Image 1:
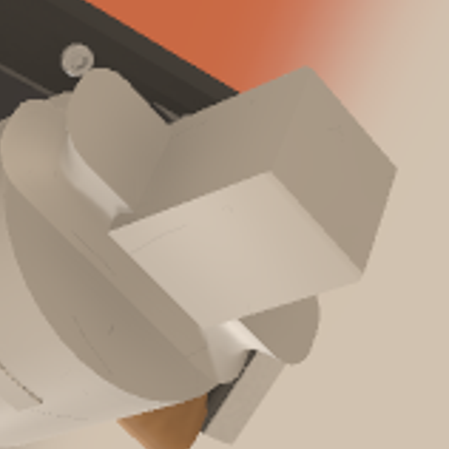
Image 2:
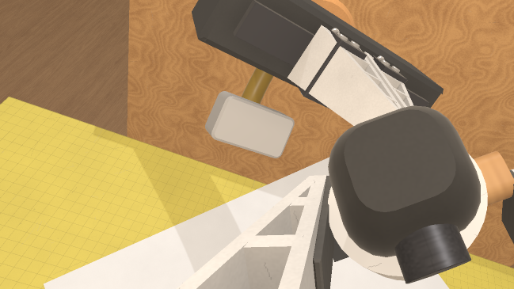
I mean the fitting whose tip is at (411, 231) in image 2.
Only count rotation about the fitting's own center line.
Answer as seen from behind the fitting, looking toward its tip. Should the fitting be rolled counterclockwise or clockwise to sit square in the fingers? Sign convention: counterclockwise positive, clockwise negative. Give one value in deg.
-17
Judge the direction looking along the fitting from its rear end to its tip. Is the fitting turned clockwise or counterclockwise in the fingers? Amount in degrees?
17 degrees counterclockwise
